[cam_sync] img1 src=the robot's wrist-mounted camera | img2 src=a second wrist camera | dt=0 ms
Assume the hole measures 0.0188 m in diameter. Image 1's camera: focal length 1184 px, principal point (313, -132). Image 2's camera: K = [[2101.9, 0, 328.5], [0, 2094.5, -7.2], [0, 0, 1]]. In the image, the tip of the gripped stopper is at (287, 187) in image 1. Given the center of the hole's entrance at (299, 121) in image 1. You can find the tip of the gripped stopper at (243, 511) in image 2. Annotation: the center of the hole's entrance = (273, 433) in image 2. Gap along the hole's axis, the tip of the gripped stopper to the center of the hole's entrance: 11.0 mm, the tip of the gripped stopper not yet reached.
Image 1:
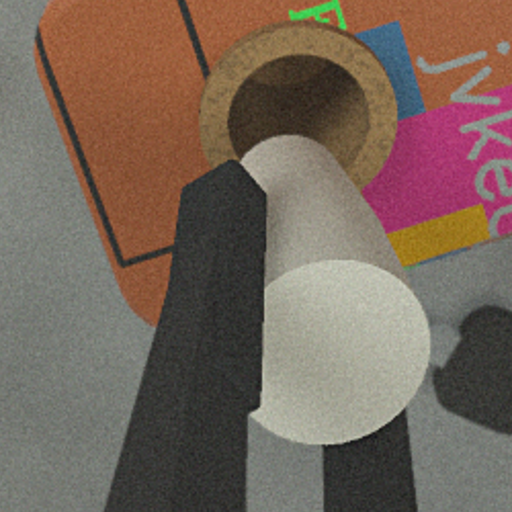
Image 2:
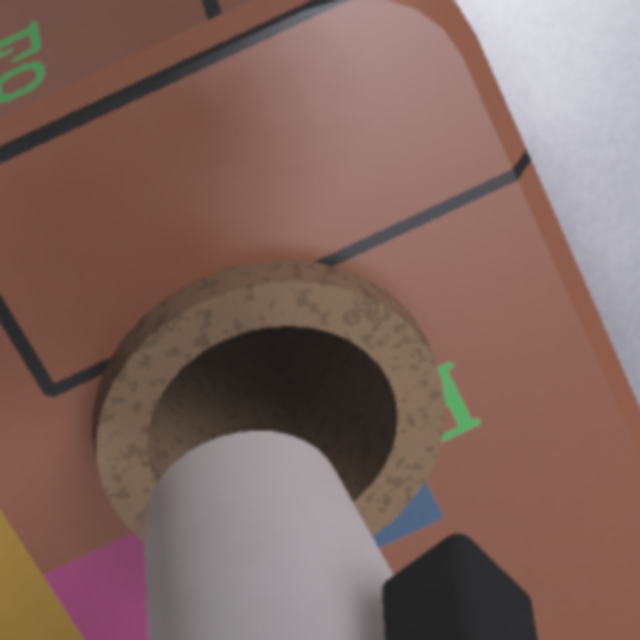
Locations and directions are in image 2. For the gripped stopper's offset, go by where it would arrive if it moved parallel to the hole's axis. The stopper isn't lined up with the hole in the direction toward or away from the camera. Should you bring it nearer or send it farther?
Farther
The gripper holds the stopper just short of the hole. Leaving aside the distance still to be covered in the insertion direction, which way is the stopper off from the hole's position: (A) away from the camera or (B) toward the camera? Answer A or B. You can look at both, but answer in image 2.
B
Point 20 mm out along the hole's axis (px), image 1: (312, 193)
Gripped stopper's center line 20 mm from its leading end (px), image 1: (309, 270)
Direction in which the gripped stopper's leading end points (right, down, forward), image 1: [-0.14, -0.18, 0.97]
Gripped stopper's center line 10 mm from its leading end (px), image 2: (271, 613)
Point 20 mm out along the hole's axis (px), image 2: (324, 614)
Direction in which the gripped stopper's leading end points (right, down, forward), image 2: [-0.22, -0.44, 0.87]
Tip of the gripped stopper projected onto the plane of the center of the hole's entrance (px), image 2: (220, 417)
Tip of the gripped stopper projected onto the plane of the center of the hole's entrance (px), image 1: (281, 148)
